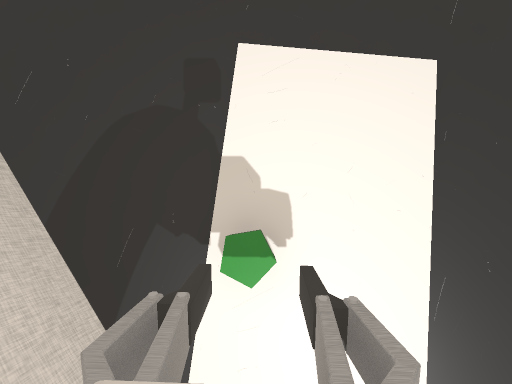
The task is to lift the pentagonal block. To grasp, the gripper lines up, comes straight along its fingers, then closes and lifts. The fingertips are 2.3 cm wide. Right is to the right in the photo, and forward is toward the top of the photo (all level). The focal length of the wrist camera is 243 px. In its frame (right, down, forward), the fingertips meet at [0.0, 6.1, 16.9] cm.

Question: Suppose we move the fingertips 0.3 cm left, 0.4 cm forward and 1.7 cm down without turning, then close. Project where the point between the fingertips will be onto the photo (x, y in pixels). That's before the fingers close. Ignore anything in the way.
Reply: [252, 269]

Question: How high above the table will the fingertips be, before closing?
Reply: 4.1 cm

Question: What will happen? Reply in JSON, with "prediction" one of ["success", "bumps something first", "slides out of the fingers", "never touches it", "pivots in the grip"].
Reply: {"prediction": "never touches it"}

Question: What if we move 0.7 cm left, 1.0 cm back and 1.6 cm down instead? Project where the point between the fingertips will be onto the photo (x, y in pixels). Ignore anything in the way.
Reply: [246, 288]

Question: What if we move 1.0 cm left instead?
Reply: [240, 280]

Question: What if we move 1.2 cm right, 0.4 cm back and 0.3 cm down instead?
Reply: [272, 285]

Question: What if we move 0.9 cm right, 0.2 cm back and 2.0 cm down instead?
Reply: [267, 277]

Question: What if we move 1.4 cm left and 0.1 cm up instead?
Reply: [235, 280]

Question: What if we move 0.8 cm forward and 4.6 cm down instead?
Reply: [257, 258]

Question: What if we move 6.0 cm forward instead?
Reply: [255, 195]

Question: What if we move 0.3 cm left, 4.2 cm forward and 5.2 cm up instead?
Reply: [246, 216]
